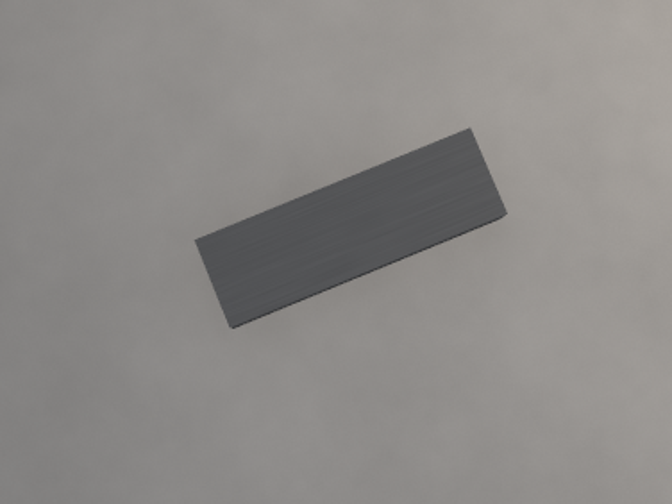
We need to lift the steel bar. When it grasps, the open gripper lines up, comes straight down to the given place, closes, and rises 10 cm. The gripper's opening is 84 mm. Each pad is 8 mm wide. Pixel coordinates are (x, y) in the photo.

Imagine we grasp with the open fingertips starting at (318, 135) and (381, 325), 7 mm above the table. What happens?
It's held firmly, and lifts cleanly.
